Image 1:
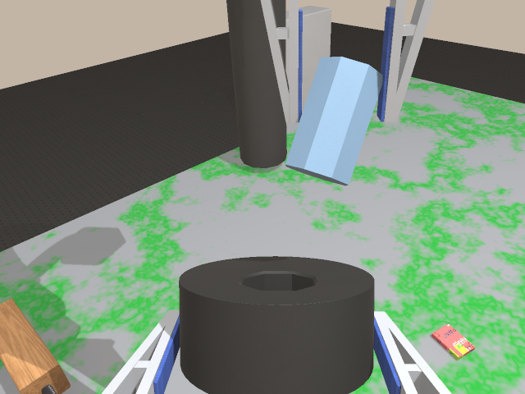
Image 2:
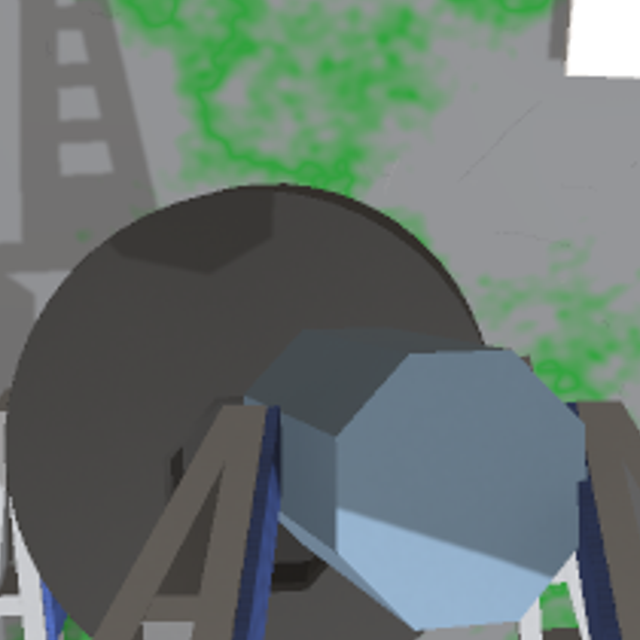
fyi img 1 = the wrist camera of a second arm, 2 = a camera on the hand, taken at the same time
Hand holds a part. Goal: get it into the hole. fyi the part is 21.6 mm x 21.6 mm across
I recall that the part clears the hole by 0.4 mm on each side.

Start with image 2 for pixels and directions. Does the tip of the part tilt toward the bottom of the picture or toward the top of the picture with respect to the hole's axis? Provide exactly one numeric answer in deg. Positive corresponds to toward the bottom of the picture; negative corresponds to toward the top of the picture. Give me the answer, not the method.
3.7
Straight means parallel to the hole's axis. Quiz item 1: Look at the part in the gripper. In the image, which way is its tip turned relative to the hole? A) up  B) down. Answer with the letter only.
B
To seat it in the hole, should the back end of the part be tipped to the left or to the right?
left
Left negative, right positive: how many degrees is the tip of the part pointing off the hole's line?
-18.1°
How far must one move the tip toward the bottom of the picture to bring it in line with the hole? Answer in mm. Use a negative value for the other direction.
13.3
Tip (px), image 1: [316, 175]
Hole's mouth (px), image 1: [278, 279]
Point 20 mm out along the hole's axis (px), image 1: [278, 215]
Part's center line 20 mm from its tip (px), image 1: [335, 118]
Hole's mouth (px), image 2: [261, 493]
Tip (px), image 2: [345, 434]
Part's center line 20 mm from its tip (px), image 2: [403, 459]
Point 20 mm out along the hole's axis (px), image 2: [243, 534]
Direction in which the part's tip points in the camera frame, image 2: [-0.28, 0.15, 0.95]
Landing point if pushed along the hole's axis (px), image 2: [357, 384]
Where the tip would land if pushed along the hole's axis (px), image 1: [315, 270]
